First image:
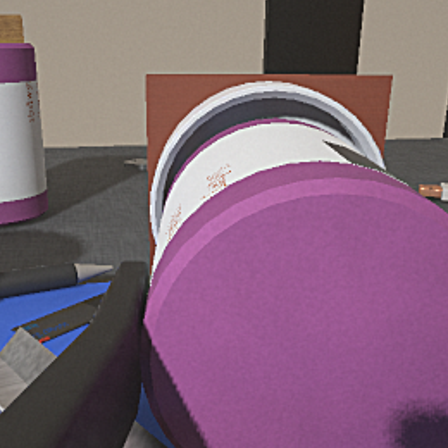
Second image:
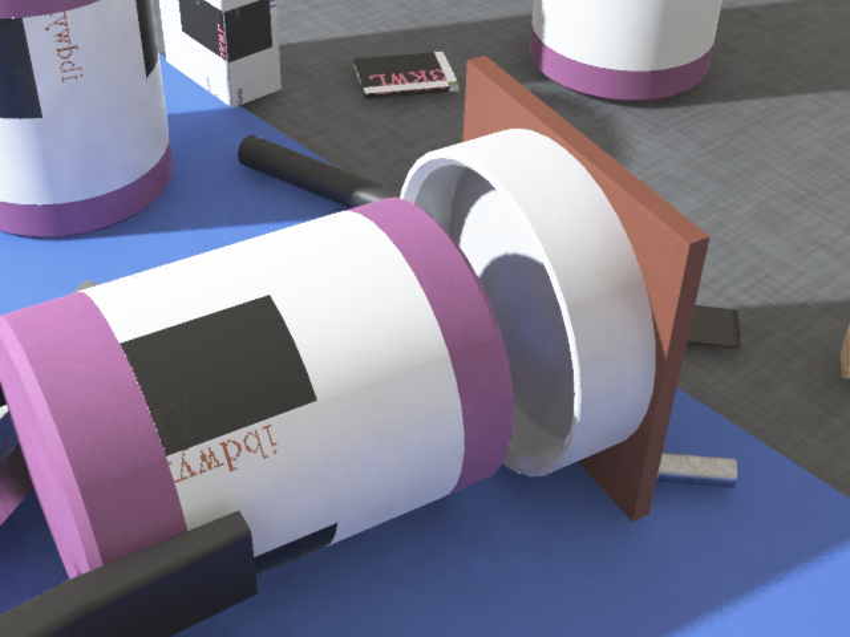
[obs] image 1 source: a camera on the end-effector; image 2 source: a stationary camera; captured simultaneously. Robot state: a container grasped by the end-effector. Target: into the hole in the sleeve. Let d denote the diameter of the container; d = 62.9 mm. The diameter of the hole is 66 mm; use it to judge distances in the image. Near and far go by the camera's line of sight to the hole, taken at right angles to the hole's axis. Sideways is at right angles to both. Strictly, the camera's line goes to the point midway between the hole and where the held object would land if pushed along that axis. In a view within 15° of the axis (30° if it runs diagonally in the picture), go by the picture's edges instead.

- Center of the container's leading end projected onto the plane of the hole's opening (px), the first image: [265, 220]
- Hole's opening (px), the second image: [478, 316]
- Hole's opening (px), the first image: [269, 211]
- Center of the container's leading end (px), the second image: [437, 337]
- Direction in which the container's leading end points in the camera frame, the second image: [0.86, -0.31, 0.40]
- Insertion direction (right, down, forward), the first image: [0.01, -0.39, 0.92]
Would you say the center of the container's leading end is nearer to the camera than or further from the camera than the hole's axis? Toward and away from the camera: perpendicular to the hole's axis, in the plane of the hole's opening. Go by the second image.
Further
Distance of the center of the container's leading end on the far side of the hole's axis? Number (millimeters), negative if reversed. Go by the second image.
+3
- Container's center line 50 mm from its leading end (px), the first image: [293, 290]
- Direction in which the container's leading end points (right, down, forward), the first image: [0.01, -0.39, 0.92]
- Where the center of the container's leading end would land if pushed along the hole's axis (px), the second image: [475, 323]
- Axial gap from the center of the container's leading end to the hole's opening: 10 mm
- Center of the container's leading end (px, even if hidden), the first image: [268, 228]
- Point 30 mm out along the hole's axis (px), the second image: [354, 361]
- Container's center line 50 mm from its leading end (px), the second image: [218, 416]
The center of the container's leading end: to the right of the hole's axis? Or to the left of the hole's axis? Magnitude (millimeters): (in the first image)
Left, 2 mm
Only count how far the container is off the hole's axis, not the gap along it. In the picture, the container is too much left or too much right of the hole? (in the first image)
Too much left
